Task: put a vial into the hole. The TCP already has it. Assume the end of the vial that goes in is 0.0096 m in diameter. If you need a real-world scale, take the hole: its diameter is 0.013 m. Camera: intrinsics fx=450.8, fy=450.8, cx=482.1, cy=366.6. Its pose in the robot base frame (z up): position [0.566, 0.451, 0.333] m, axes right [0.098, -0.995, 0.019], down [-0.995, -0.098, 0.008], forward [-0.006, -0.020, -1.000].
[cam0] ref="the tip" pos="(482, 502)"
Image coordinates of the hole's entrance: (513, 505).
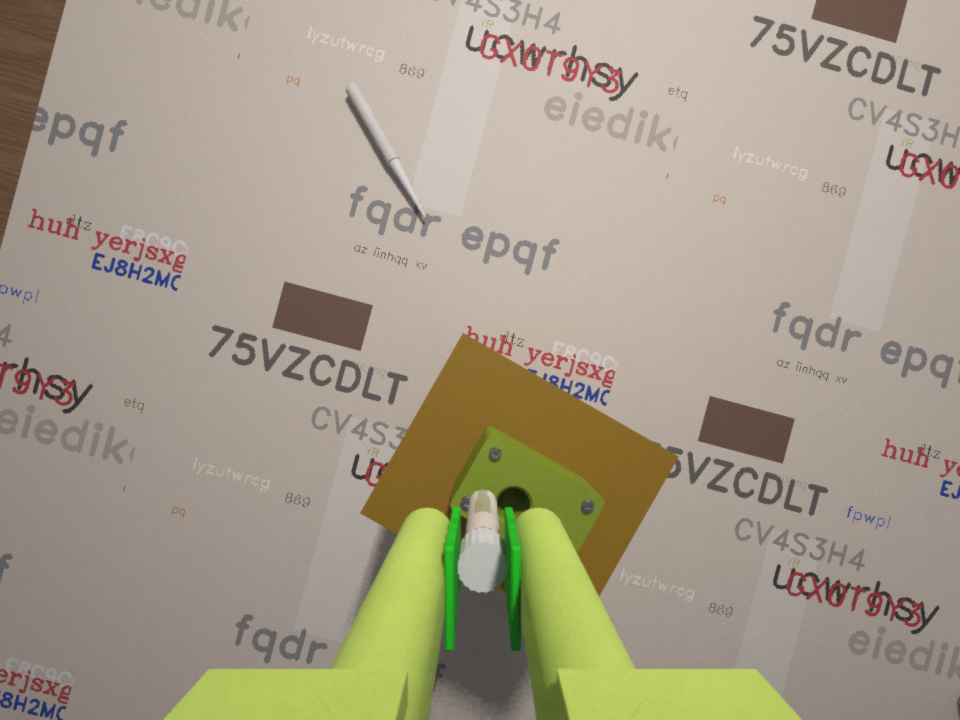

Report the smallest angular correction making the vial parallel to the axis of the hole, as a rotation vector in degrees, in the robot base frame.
[1, 0, 0]
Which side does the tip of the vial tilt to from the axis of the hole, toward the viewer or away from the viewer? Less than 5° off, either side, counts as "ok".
ok
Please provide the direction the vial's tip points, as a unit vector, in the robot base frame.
[0.00, -0.02, -1.00]
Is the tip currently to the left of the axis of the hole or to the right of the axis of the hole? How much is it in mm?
left, 11 mm
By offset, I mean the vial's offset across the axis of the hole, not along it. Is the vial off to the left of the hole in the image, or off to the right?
It's off to the left.
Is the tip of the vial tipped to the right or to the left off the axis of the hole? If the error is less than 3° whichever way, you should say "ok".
ok
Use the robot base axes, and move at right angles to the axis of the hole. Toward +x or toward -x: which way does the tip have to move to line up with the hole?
-x
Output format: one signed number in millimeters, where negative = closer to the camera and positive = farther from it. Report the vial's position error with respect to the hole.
-8
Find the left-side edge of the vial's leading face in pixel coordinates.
(470, 504)
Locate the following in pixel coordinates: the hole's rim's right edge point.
(530, 502)
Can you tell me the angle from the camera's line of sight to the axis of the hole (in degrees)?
18.2°
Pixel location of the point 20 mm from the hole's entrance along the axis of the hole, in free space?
(518, 524)
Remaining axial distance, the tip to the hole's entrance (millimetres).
14 mm
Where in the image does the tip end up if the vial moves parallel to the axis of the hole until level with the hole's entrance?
(482, 491)
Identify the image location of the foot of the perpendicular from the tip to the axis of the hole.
(517, 518)
